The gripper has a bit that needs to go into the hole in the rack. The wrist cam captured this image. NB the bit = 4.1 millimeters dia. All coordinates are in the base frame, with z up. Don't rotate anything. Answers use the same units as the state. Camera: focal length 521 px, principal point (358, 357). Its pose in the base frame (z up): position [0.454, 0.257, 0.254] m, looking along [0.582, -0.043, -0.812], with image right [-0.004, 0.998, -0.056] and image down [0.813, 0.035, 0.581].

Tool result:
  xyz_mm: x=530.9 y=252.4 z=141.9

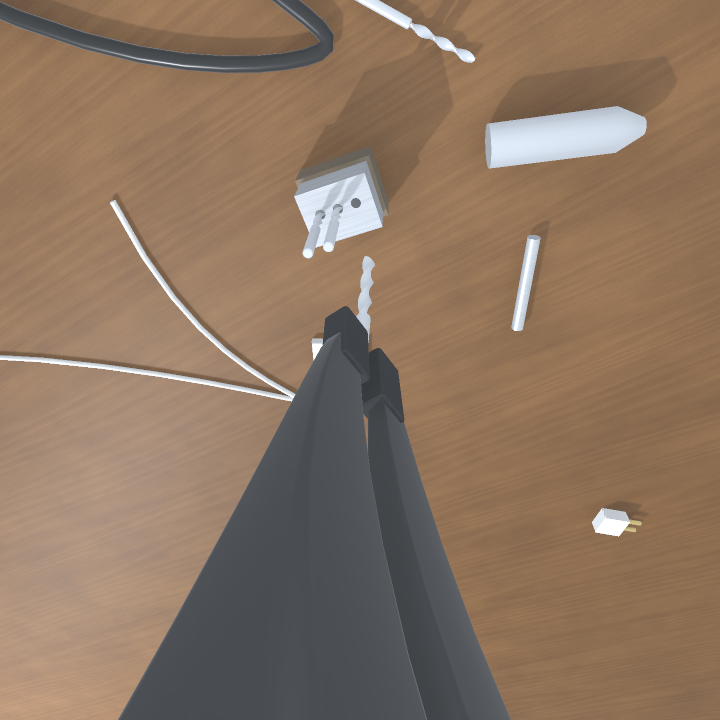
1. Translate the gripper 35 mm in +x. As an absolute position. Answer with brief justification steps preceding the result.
Now at x=530.9 y=252.4 z=141.9
Move by x=35.0 y=0.0 z=0.0
x: 530.9 + 35.0 = 565.9
y: 252.4 + 0.0 = 252.4
z: 141.9 + 0.0 = 141.9
So: x=565.9 y=252.4 z=141.9

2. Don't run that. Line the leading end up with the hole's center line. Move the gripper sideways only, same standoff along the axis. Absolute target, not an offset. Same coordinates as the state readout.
x=535.2 y=244.1 z=141.9
